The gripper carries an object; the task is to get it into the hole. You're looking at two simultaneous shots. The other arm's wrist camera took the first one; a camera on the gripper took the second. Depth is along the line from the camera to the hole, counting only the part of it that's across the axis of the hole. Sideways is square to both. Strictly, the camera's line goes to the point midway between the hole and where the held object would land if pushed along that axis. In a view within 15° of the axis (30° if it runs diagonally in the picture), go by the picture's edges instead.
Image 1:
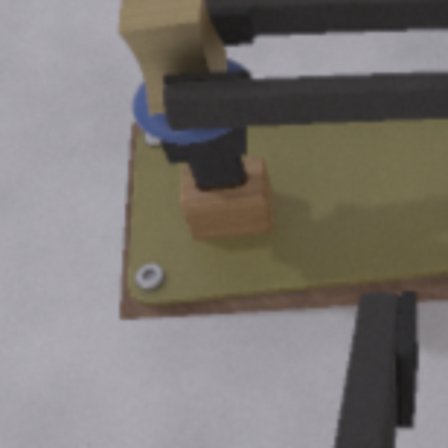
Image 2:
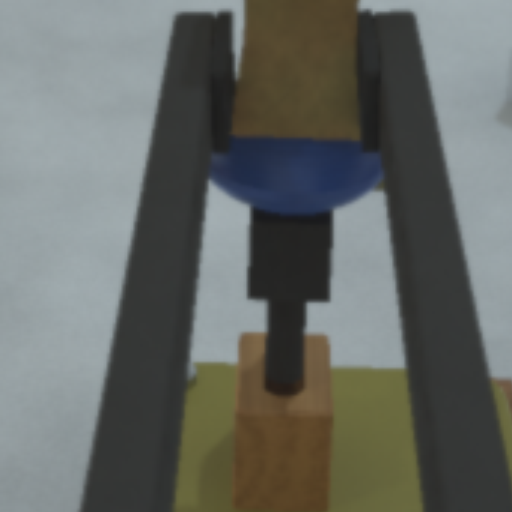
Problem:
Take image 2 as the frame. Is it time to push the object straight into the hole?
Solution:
Yes. It's lined up and straight, so push it straight in.
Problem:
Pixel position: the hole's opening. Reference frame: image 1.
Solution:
[221, 180]
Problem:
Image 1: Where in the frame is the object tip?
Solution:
[220, 176]
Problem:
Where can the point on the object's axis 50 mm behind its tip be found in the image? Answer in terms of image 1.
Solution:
[166, 15]
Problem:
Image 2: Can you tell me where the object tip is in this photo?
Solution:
[284, 359]
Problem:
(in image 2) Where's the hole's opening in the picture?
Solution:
[284, 369]
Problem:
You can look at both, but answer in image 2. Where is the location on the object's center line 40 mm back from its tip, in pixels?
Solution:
[298, 36]
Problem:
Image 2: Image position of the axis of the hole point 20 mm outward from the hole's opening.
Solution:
[289, 214]
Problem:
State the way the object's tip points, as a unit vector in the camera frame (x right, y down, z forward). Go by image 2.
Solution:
[-0.04, 0.96, 0.28]
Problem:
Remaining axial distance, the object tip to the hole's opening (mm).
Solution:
1.4 mm
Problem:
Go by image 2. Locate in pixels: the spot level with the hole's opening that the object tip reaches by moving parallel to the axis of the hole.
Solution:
[283, 369]
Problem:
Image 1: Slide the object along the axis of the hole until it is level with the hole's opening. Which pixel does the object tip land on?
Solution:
[221, 180]
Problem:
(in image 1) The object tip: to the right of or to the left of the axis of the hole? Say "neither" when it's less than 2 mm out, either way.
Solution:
neither
